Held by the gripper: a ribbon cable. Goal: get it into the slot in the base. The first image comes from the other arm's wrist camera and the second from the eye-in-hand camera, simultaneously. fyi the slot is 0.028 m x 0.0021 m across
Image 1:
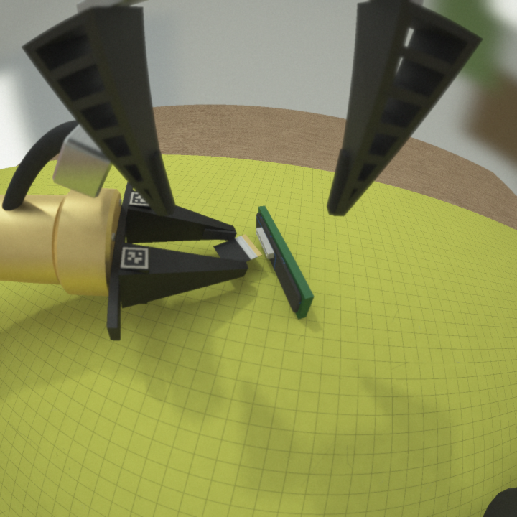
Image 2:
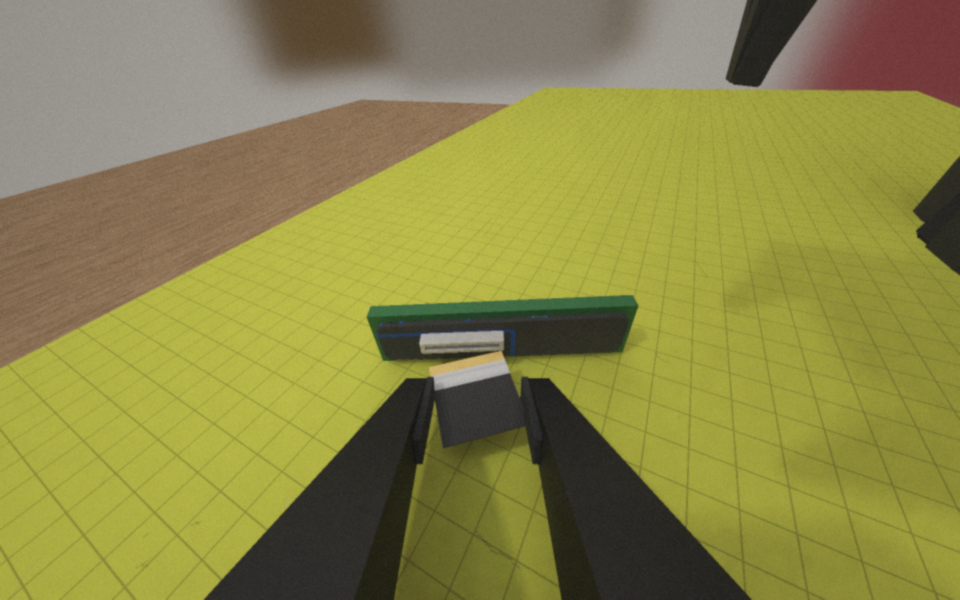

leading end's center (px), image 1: (253, 244)
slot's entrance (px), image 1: (261, 243)
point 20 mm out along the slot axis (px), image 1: (237, 247)
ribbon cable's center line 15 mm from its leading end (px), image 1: (236, 250)
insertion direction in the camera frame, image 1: [0.96, -0.18, 0.23]
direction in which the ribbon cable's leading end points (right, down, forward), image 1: [0.86, -0.36, 0.37]
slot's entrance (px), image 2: (462, 347)
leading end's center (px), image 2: (465, 359)
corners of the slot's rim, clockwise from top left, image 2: (425, 347), (498, 344), (498, 347), (426, 350)
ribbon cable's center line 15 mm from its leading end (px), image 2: (475, 395)
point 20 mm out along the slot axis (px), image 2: (459, 393)
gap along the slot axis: 7 mm
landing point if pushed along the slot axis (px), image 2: (466, 343)
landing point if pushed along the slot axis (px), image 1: (262, 242)
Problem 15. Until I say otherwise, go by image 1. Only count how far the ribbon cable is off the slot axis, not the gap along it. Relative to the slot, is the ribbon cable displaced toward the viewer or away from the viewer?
Toward the viewer
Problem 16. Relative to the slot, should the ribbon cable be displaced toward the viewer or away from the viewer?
Away from the viewer
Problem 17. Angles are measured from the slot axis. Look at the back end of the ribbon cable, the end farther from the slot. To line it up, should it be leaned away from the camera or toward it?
Away
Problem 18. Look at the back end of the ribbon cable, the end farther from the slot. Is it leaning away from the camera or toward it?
Toward it
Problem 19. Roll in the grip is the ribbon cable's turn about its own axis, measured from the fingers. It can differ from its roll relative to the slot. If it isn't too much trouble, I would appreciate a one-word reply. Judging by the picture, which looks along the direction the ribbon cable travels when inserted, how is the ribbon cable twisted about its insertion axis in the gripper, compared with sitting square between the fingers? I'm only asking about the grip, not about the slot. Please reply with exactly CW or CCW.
CCW
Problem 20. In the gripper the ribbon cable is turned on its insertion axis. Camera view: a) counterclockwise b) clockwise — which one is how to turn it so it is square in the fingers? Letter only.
b
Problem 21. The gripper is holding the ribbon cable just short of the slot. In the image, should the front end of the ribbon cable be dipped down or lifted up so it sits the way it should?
down
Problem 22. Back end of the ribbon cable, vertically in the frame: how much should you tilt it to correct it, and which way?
10.6°, up
